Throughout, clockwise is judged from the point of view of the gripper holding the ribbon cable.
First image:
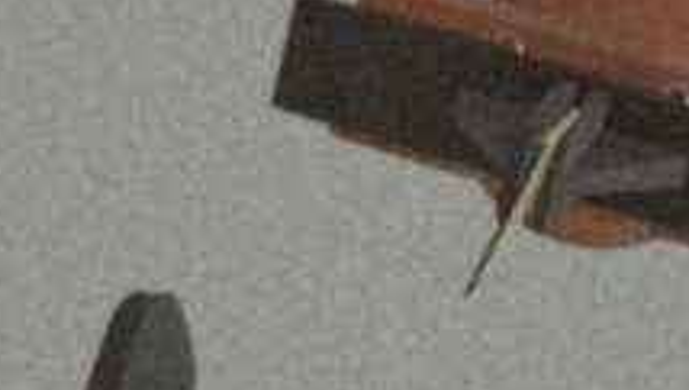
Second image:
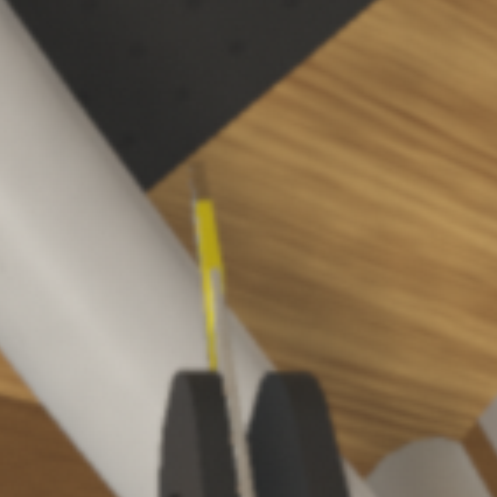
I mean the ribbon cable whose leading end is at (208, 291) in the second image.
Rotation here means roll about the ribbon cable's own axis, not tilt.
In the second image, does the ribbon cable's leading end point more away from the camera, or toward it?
Away
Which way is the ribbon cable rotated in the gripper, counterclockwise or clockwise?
Counterclockwise
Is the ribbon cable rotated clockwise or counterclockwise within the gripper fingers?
Counterclockwise
